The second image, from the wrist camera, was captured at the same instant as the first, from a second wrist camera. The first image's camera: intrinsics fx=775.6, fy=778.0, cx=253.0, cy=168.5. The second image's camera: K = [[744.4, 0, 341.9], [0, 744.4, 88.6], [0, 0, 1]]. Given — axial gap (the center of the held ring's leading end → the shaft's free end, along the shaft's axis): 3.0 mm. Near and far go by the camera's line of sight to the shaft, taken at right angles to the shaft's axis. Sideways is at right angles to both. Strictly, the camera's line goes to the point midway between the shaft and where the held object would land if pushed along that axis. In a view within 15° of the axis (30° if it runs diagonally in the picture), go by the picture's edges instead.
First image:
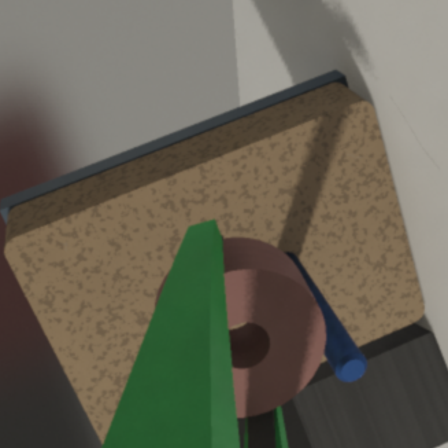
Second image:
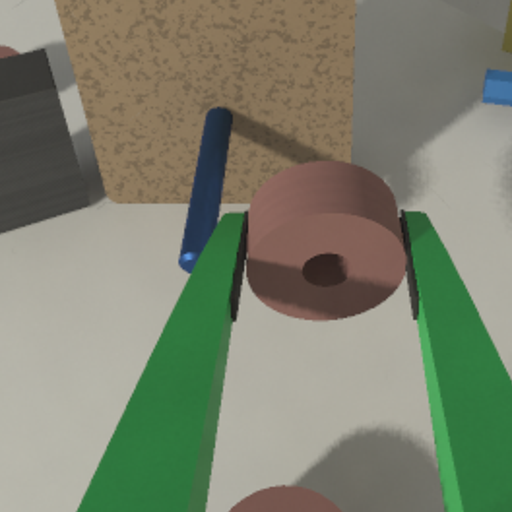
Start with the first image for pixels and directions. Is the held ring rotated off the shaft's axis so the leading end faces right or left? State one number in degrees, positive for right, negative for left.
+2
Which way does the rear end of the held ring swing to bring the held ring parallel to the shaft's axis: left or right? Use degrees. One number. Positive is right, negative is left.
+2
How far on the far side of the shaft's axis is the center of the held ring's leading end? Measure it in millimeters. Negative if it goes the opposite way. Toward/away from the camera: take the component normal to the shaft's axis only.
-34.2
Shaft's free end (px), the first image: (353, 370)
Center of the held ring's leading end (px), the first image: (231, 307)
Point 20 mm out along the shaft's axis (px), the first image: (386, 424)
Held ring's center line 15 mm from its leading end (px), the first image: (243, 344)
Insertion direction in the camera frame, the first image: [-0.25, -0.34, 0.90]
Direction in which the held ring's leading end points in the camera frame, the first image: [-0.19, -0.32, 0.93]
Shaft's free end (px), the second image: (194, 267)
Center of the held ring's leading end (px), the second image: (323, 215)
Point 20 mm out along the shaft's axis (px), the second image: (182, 339)
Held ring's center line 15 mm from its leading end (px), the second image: (326, 267)
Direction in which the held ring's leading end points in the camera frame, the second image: [-0.07, -0.59, 0.81]
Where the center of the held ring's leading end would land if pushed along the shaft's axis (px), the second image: (323, 205)
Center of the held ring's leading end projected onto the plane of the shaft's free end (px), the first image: (228, 300)
